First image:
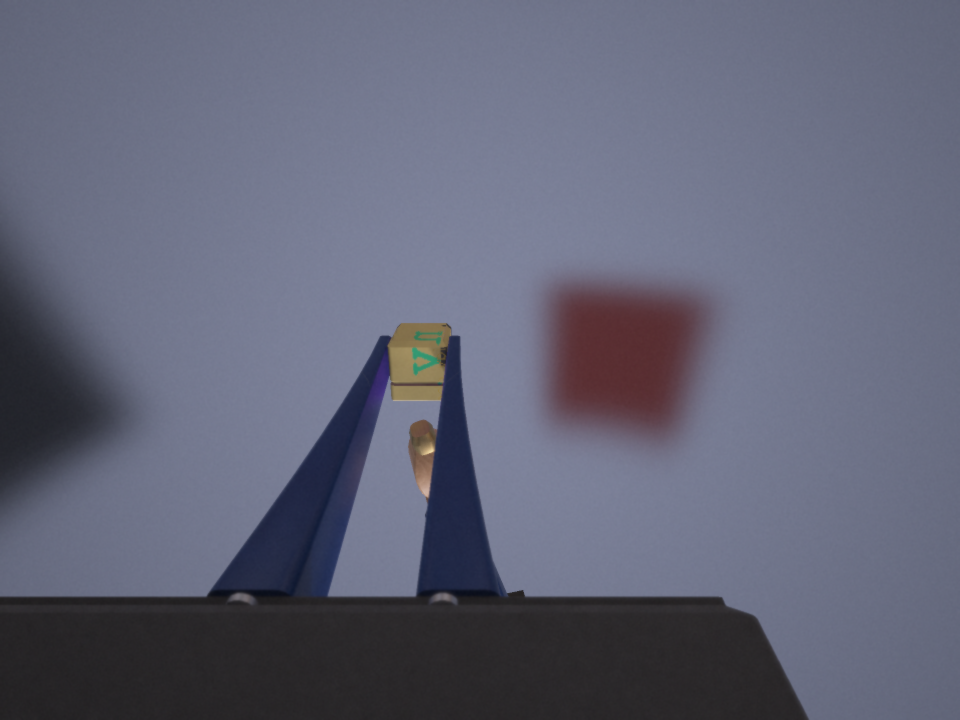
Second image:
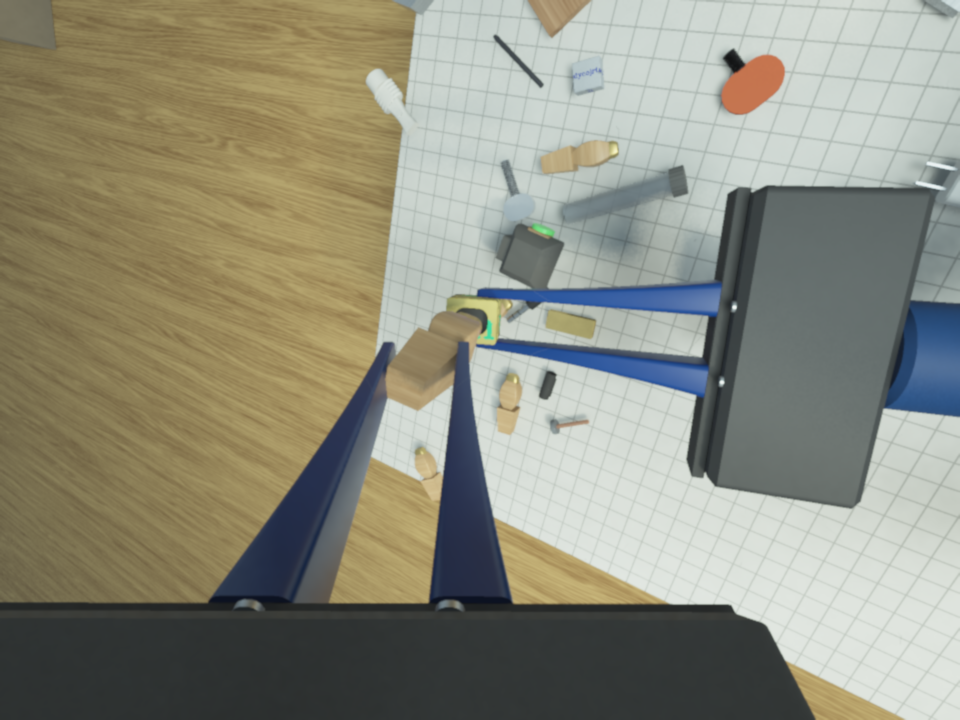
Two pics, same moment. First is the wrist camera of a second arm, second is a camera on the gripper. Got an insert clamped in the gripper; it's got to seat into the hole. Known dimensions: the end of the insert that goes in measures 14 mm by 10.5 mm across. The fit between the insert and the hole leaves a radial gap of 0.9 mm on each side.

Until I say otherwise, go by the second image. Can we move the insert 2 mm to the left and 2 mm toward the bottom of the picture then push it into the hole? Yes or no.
No. Swing the insert's tail end 12 deg to the right and 13 deg toward the top of the picture, pivoting on its tip. Twist it 15 deg anticlockwise, as seen from its tail end. Then make that move, and slide it straight in.
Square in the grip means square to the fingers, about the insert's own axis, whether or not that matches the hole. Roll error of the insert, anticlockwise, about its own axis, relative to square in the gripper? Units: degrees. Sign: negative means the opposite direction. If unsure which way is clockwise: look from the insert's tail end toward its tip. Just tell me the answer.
-16
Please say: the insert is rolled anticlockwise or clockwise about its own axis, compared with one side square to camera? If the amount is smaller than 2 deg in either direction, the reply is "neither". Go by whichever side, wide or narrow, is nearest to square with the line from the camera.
anticlockwise
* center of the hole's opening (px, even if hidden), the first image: (423, 387)
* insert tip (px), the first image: (419, 428)
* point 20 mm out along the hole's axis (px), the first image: (425, 429)
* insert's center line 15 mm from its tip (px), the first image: (429, 453)
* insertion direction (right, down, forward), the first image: [0.00, -0.93, -0.37]
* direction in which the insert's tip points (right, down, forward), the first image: [-0.23, -0.81, -0.53]
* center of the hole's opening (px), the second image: (471, 321)
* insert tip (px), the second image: (469, 322)
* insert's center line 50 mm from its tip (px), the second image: (423, 368)
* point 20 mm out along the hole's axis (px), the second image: (464, 327)
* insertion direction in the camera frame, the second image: [0.13, -0.22, 0.97]
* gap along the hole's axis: 18 mm
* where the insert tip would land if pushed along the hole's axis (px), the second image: (475, 317)
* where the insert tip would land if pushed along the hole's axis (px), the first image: (417, 389)
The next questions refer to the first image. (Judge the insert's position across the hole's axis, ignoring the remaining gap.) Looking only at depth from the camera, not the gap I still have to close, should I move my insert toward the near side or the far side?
Toward the far side.
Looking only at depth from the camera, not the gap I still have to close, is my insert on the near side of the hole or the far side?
It's on the near side.
